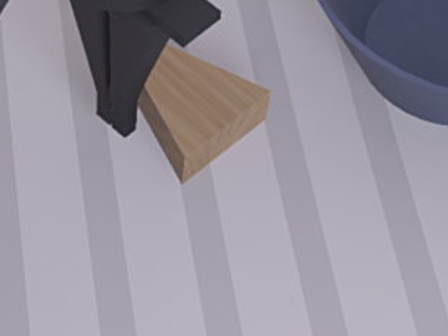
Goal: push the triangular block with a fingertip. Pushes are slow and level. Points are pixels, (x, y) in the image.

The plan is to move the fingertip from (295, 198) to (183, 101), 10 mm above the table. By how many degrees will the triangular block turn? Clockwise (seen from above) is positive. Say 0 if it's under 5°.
0
